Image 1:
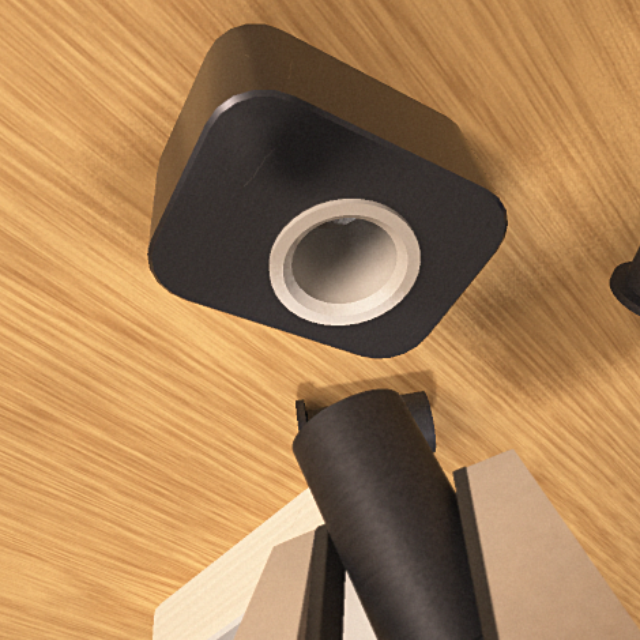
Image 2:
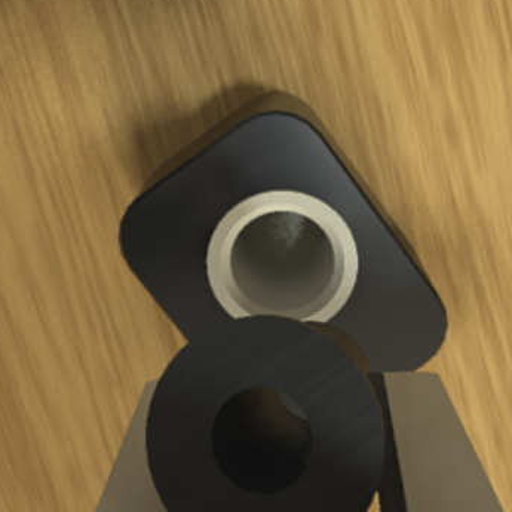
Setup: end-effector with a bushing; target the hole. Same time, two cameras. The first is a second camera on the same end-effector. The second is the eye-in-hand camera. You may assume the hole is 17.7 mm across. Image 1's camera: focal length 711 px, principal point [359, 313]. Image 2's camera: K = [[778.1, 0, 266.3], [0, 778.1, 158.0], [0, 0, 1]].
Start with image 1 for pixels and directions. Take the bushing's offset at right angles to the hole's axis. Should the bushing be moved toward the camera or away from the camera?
away from the camera
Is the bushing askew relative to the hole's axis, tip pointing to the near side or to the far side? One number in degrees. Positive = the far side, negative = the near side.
-16
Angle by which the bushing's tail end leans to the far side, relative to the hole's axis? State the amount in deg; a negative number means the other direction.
16
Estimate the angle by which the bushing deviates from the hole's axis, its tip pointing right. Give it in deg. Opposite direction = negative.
-15
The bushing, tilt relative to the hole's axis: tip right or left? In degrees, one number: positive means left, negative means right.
15
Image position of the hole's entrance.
[346, 268]
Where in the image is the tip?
[348, 425]
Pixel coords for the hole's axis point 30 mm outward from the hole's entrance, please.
[377, 404]
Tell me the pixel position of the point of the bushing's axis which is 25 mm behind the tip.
[445, 617]
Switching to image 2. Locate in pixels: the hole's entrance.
[282, 264]
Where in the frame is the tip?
[311, 383]
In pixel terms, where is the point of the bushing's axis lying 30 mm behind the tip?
[264, 436]
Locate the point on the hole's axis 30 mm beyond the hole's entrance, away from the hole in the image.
[283, 341]
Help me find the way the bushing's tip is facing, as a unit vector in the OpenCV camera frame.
[0.19, 0.13, 0.97]
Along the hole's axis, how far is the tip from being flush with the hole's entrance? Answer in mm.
34.5 mm
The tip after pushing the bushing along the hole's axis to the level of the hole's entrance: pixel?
[303, 283]
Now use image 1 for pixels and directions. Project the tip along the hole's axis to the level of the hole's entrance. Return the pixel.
[318, 262]
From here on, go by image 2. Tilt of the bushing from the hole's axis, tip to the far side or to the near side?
Far side
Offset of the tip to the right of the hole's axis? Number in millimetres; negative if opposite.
3.3
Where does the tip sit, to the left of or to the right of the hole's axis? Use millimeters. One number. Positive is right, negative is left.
3.3
